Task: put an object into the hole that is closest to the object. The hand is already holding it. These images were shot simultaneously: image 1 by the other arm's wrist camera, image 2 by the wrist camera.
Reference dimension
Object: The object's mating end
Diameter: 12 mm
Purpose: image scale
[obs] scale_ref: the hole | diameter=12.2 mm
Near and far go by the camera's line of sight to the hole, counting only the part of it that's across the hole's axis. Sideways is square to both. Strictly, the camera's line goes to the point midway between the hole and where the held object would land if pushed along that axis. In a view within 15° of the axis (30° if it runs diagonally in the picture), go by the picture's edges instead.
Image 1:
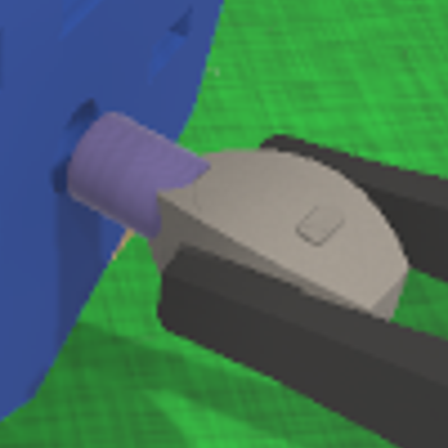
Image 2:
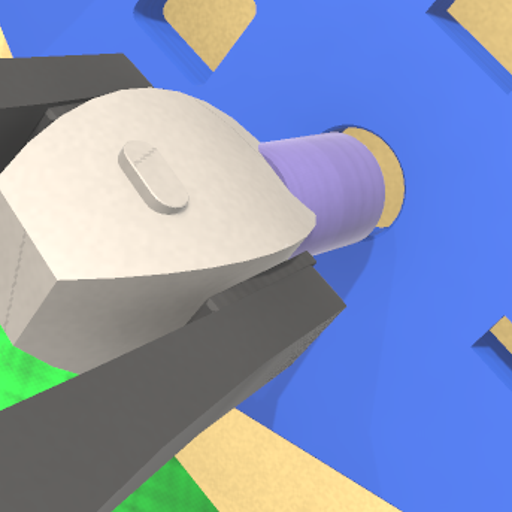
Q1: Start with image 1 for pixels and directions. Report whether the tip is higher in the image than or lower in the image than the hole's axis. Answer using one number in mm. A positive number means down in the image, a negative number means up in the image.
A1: 0.0
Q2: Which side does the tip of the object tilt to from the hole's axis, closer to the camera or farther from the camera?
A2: Farther
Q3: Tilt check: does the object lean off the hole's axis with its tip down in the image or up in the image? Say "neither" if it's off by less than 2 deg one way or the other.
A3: Up
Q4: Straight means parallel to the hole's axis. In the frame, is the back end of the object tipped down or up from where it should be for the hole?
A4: down
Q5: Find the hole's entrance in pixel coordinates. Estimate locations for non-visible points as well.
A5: (76, 148)
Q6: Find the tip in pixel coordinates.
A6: (93, 154)
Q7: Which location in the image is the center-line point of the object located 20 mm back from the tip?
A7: (225, 227)
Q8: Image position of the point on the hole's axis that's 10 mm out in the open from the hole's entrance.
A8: (147, 173)
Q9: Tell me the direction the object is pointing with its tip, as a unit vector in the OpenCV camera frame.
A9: [-0.78, -0.50, 0.39]
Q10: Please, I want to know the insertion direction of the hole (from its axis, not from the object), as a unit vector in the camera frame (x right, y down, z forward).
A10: [-0.86, -0.37, 0.36]
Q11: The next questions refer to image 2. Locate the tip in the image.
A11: (340, 188)
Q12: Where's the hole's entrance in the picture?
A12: (351, 183)
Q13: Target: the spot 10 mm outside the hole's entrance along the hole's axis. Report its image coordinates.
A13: (304, 202)
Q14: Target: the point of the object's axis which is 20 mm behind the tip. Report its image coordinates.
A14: (209, 217)
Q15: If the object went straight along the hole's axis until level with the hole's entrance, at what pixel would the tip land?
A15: (351, 183)
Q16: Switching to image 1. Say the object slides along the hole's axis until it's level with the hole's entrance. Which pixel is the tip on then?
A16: (76, 148)
